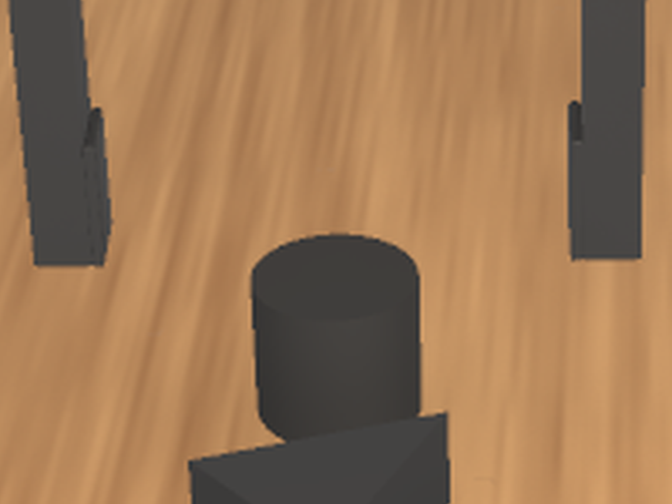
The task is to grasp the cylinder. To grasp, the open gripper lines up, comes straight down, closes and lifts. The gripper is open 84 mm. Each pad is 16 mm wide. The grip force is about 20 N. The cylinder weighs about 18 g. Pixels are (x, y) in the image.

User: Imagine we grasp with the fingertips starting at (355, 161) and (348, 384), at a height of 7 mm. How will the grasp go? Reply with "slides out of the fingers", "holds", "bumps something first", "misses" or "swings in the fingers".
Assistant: bumps something first
